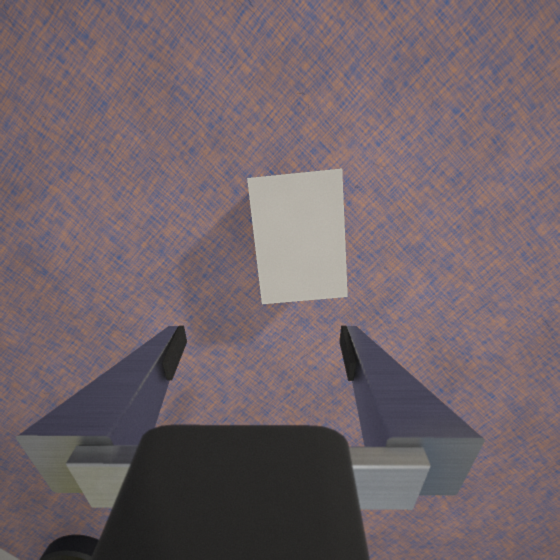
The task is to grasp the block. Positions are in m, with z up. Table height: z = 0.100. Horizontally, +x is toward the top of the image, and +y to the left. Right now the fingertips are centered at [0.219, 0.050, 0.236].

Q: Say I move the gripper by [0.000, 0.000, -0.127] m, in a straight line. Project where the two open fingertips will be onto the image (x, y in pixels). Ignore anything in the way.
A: [230, 270] and [314, 269]

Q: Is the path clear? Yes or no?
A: No

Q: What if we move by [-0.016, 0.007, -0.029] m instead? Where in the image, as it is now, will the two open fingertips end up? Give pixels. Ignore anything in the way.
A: [191, 337] and [318, 337]

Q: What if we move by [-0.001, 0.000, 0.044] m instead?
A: [147, 390] and [362, 391]

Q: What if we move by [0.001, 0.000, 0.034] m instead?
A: [157, 371] and [356, 371]

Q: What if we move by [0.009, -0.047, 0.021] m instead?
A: [286, 335] and [469, 336]
